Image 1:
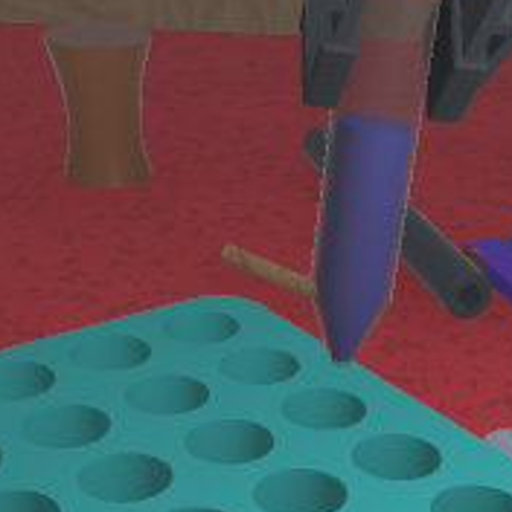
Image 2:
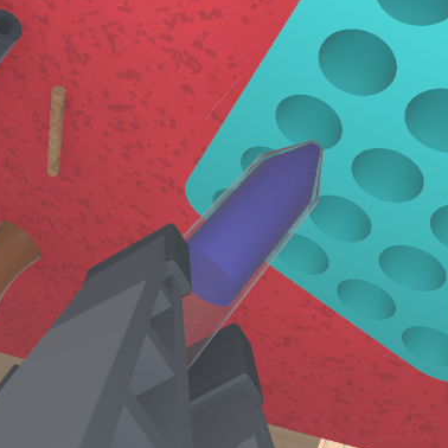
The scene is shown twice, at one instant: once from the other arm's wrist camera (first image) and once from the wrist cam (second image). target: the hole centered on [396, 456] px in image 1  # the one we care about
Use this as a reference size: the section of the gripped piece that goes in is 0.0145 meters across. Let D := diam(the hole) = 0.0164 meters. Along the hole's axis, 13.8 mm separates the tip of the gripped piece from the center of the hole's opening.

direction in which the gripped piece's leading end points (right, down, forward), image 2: [0.61, -0.50, 0.62]
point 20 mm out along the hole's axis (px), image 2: (325, 119)
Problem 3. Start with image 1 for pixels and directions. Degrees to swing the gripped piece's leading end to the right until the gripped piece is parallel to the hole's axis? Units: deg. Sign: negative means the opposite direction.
+6
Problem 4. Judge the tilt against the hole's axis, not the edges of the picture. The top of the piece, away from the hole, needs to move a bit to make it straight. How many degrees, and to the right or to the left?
6° to the left
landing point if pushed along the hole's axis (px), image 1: (337, 430)
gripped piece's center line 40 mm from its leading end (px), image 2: (207, 272)
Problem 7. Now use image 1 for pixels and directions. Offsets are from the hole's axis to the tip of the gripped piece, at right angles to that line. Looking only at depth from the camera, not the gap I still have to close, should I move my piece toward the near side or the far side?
Toward the near side.
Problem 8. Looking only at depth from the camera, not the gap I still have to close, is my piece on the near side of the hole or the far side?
It's on the far side.
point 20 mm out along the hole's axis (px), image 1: (403, 355)
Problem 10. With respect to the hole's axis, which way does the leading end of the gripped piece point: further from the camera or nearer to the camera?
nearer
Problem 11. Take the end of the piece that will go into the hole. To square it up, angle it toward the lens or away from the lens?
Away from the lens
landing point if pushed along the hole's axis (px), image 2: (336, 109)
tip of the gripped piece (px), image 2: (315, 147)
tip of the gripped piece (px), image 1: (340, 363)
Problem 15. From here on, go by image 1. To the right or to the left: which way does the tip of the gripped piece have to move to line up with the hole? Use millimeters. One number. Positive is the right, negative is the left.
+11
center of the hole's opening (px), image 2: (356, 63)
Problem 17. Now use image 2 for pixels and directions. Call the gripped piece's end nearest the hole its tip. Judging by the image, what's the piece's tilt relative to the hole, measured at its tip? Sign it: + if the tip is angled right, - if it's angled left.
8°
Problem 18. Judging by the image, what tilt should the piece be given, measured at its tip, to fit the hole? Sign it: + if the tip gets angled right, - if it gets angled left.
-8°
